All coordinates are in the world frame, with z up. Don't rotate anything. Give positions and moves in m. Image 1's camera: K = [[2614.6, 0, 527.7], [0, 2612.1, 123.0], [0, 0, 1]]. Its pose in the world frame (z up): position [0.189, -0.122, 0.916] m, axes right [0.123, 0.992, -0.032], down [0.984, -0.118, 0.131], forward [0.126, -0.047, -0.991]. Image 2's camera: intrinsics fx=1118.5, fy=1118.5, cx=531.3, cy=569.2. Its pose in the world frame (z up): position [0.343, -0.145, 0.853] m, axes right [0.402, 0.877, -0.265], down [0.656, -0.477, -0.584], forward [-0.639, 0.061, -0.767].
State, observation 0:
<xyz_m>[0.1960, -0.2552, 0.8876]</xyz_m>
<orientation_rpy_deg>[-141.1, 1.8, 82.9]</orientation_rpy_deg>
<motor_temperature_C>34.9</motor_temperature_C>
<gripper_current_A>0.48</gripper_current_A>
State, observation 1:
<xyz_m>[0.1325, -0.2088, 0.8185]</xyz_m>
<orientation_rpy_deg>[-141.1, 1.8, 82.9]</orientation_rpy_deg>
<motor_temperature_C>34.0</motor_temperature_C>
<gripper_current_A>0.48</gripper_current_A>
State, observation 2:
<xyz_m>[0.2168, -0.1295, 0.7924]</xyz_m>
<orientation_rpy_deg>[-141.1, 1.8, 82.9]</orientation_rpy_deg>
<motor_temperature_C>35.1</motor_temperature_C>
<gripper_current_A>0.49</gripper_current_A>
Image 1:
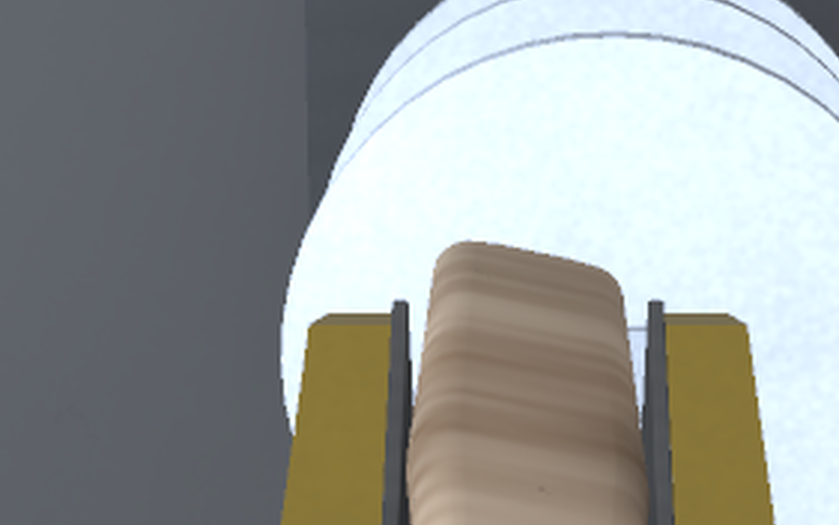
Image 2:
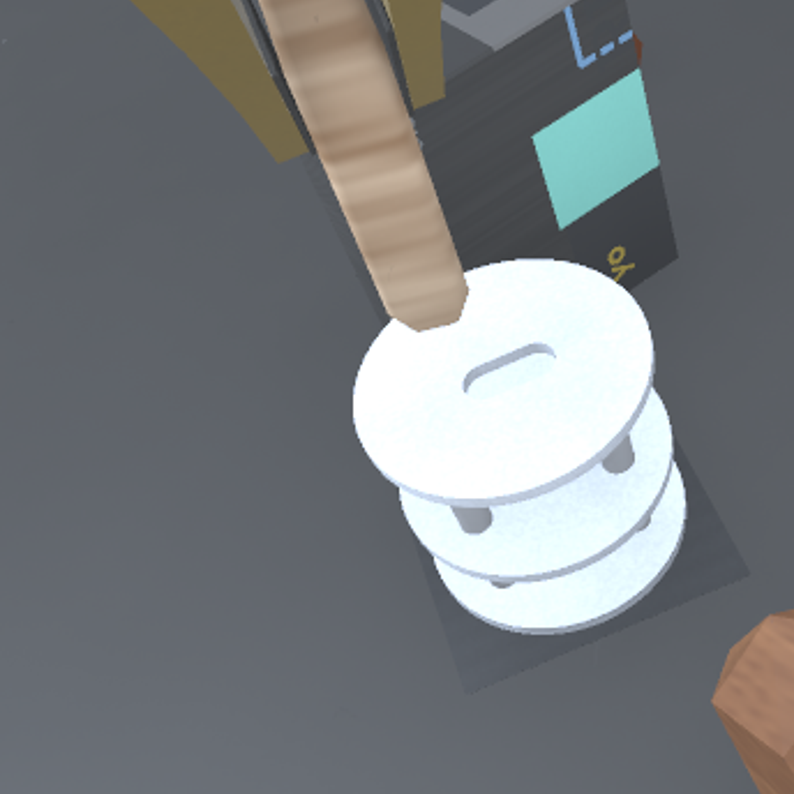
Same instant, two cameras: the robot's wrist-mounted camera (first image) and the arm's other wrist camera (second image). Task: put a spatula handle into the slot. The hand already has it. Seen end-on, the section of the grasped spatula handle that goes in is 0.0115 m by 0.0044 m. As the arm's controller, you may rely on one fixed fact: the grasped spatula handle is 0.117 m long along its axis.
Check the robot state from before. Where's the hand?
[0.2168, -0.1295, 0.7924]

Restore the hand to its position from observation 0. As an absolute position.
[0.1960, -0.2552, 0.8876]

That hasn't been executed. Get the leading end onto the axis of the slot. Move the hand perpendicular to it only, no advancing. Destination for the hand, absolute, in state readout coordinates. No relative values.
[0.2259, -0.1242, 0.7916]

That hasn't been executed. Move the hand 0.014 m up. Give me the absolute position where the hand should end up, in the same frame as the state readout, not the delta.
[0.2168, -0.1295, 0.8064]
